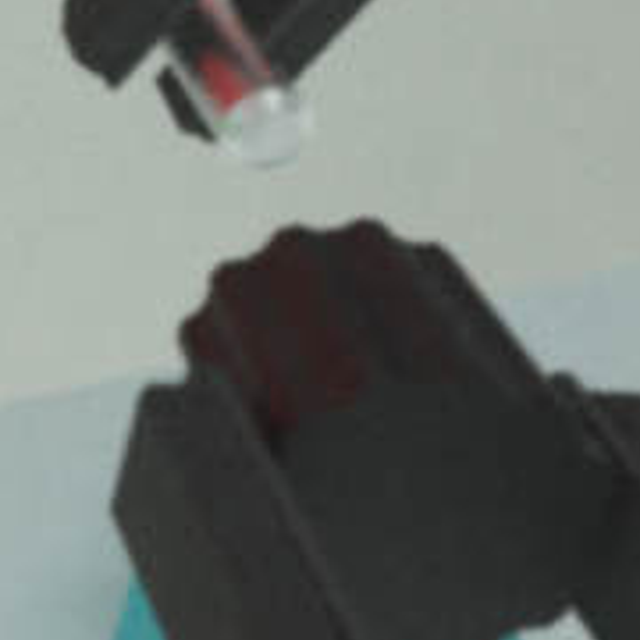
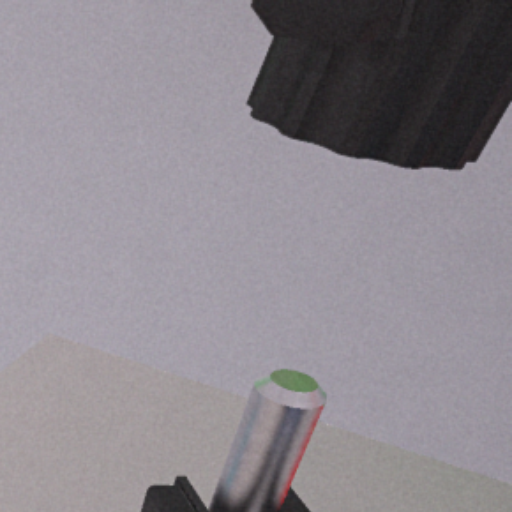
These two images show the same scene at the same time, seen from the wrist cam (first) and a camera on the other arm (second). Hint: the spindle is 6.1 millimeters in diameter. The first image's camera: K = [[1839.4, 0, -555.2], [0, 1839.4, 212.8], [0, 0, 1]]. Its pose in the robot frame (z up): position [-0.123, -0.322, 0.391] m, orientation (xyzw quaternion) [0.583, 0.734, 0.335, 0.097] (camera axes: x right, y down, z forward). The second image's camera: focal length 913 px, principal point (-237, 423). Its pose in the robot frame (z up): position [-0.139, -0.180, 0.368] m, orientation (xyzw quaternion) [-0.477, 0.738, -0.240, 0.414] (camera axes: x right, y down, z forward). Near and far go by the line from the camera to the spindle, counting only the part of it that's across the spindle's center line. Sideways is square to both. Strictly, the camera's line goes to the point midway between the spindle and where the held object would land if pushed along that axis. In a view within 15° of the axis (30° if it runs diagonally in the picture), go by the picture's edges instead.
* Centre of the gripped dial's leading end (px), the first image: (329, 350)
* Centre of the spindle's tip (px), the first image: (271, 136)
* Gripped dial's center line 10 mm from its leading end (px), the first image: (377, 436)
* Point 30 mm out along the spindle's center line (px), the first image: (436, 375)
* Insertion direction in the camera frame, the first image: [0.10, -0.47, 0.88]
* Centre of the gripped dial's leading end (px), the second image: (356, 130)
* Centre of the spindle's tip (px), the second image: (294, 380)
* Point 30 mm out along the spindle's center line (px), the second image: (430, 35)
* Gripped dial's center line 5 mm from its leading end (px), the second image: (386, 67)
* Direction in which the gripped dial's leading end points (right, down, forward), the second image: [-0.10, 0.80, 0.59]
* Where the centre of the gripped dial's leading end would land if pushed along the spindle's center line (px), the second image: (272, 356)
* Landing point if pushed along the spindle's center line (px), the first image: (227, 184)
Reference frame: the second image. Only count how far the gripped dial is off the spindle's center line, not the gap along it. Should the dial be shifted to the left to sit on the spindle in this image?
No
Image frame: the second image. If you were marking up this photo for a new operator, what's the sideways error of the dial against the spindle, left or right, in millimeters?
Left, 2.5 mm
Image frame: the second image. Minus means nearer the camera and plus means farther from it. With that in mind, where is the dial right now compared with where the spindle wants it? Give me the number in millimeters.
+3.7 mm
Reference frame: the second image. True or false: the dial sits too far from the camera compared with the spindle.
True
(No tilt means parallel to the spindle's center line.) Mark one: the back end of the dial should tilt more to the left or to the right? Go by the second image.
left
